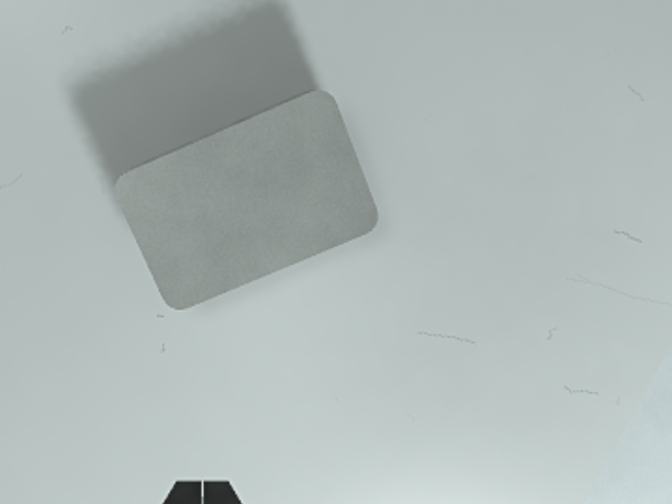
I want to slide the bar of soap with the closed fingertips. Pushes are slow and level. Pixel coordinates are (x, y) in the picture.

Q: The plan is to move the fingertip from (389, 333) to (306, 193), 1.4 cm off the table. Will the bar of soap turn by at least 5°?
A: Yes
